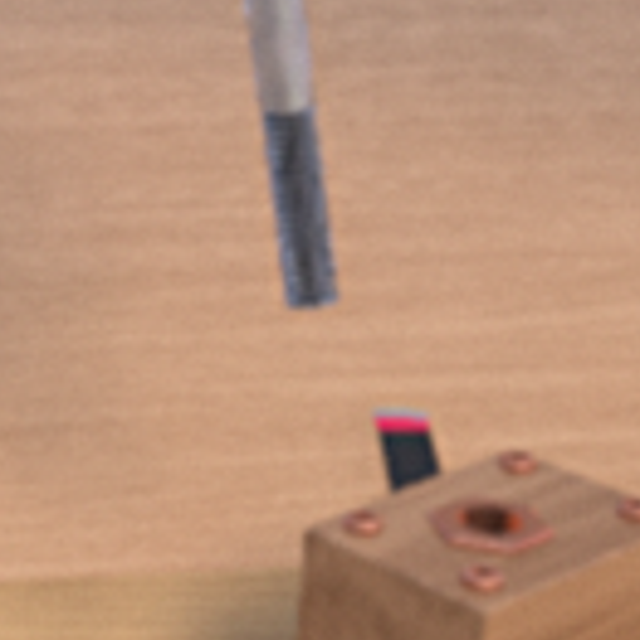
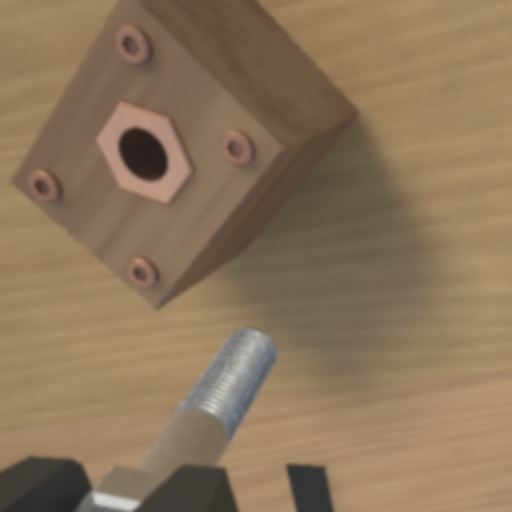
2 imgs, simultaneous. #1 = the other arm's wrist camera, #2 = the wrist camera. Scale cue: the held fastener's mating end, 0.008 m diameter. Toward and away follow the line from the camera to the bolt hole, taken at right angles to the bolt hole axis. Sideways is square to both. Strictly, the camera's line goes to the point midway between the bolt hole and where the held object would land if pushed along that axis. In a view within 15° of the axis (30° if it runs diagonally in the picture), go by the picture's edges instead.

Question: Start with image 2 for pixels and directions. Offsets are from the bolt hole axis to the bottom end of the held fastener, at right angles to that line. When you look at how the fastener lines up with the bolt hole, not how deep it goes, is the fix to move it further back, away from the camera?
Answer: Yes
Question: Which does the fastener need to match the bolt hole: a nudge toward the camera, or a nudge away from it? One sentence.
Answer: It needs a nudge away from the camera.
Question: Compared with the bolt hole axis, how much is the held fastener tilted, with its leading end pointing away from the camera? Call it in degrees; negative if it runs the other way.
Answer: 9
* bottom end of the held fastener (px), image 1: (312, 302)
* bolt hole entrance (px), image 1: (490, 520)
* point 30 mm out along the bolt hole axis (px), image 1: (517, 308)
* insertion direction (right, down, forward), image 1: [-0.01, 0.88, 0.47]
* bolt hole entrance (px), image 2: (143, 155)
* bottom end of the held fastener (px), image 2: (252, 348)
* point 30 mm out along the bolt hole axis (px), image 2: (26, 200)
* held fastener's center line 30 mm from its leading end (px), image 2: (194, 441)
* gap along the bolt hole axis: 22 mm
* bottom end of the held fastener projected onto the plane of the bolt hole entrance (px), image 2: (305, 301)
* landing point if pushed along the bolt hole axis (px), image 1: (302, 442)
